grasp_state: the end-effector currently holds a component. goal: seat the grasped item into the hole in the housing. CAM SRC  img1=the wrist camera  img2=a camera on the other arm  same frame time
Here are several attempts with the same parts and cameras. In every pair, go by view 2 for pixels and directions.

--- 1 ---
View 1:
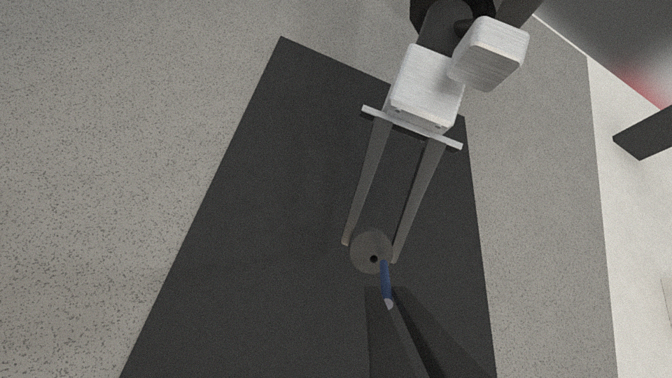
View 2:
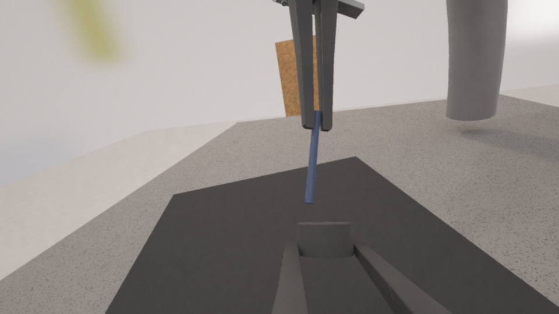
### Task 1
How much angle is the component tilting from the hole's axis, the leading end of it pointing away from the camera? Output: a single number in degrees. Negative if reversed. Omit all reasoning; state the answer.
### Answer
-4
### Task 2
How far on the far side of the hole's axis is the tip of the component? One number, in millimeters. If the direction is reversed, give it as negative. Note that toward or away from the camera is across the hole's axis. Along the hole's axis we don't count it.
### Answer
-2.8
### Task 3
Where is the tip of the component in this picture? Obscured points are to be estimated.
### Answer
(309, 203)
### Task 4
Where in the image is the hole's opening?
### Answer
(317, 222)
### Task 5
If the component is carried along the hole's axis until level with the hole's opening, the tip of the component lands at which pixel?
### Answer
(309, 222)

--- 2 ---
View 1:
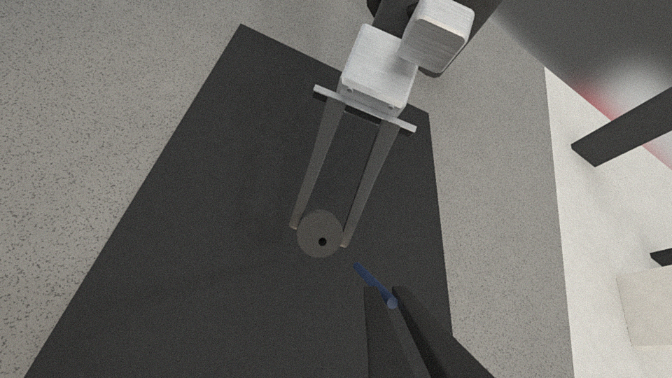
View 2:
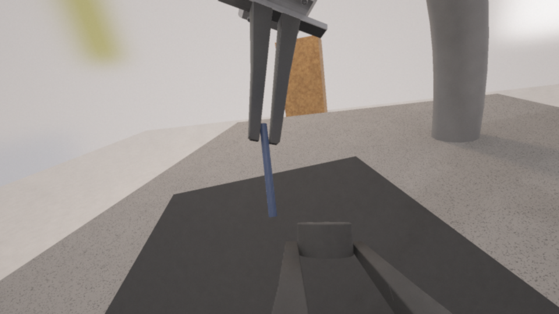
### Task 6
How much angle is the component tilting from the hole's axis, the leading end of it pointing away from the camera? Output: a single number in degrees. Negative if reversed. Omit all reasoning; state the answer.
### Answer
3
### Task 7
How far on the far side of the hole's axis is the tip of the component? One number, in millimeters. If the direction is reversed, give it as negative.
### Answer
5.4
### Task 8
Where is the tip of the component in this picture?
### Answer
(273, 216)
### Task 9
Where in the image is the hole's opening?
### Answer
(317, 222)
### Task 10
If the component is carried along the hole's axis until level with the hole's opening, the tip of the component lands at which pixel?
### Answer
(273, 222)
